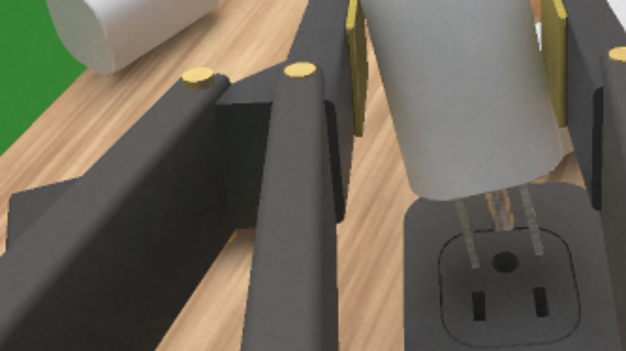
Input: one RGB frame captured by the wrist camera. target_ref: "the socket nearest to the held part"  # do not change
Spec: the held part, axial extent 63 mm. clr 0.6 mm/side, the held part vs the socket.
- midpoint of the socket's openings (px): (507, 284)
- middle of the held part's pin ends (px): (505, 242)
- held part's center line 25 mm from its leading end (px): (478, 130)
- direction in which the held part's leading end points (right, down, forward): [0.23, 0.94, 0.23]
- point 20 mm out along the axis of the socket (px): (505, 216)
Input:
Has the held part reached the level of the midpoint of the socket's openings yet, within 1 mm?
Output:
no
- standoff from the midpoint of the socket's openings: 11.7 mm
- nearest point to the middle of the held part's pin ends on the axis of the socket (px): (506, 245)
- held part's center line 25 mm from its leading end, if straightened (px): (502, 151)
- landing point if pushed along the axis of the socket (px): (507, 280)
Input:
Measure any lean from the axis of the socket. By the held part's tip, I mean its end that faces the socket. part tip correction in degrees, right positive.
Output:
-11
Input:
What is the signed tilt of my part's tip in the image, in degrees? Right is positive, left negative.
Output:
11°
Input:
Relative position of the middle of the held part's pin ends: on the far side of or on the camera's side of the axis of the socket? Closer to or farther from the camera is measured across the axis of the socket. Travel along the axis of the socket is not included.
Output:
far side
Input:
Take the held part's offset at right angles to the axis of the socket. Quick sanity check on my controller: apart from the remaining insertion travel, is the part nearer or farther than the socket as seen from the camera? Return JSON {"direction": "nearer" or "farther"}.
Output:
{"direction": "farther"}
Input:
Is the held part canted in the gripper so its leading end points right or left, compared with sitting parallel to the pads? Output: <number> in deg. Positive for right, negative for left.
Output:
11
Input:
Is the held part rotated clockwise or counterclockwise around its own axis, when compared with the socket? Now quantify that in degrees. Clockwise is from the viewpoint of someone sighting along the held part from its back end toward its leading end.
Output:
0°
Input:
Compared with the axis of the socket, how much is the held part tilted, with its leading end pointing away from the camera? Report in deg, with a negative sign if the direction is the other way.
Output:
-19
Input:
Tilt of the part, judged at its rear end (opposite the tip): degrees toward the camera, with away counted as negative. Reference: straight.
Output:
-19°
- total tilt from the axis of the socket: 22°
